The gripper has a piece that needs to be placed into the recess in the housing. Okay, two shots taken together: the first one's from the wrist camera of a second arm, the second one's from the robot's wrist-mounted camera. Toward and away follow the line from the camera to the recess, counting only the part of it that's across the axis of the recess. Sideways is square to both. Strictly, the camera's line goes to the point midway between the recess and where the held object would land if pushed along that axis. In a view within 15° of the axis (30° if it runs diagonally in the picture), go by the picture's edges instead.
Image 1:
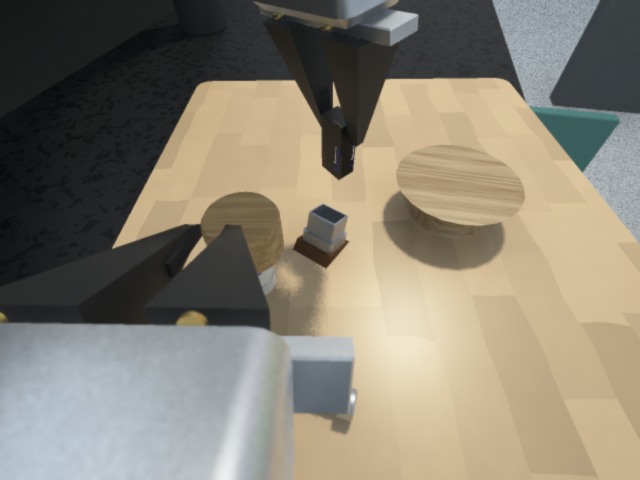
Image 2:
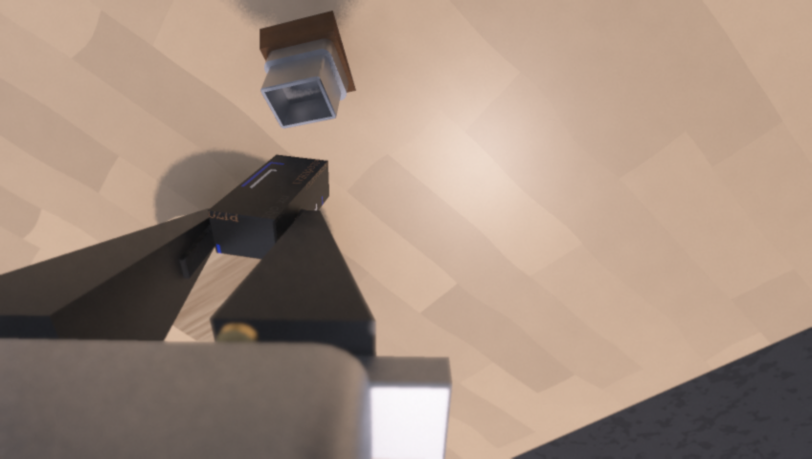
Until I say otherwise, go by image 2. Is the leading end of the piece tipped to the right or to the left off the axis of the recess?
Right
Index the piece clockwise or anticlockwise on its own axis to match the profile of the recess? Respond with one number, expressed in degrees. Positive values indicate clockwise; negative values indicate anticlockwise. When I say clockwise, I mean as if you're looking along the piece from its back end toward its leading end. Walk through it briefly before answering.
Across its leading end, its midline runs from [280, 172] to [328, 177]
Matched to the recess, that would run from [281, 177] to [326, 171]
So it's rolled about 15° clockwise
Answer: -15
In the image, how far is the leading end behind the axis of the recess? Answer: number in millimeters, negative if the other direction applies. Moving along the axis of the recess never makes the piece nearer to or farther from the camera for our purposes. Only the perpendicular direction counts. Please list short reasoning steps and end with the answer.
Image 2: leading end at [303, 174], recess at [299, 104]
Image 1: leading end at [337, 169], recess at [328, 213]
Let g be the gap along the axis, d the offset away from image 2's camera, and s the offset to the right in image 2
s ≈ 7.7 mm
In image 2 it looks 20.7 mm out along the axis: 0.6 g + 0.8 d - 0.03 s = 20.7
In image 1 it looks 30.1 mm out along the axis: 0.85 g + 0.23 d + 0.47 s = 30.1
Solving: g = 30.2 mm, d = 3.5 mm
Answer: 3.5
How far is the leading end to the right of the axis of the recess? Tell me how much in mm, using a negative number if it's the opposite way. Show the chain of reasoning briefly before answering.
Leading end at [303, 174], recess at [299, 104]
Gap along the axis ≈ 30.0 mm
Pushed straight in, it lands at [317, 119]
Its miss has a component of 22.0 px to the right
Scale that way ≈ 2.85 px/mm
Offset = 22.0 / 2.85 = 7.7 mm
Answer: 7.7
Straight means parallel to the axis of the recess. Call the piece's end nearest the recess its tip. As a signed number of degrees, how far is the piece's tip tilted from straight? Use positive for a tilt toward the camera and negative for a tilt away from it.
-15°
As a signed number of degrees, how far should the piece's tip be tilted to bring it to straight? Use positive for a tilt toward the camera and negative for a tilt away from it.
+15°
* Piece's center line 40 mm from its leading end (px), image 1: [339, 117]
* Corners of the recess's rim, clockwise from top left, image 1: [311, 211], [323, 204], [346, 215], [334, 223]
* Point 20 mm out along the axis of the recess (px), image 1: [333, 188]
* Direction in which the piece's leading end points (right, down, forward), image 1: [0.01, 0.55, 0.83]
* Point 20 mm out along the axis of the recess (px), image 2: [288, 139]
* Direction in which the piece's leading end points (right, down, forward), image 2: [0.17, -0.49, 0.85]
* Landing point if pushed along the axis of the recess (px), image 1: [329, 207]
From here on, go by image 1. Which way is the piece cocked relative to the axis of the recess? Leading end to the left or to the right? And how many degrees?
Right, 6°
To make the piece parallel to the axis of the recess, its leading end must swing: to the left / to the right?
Left
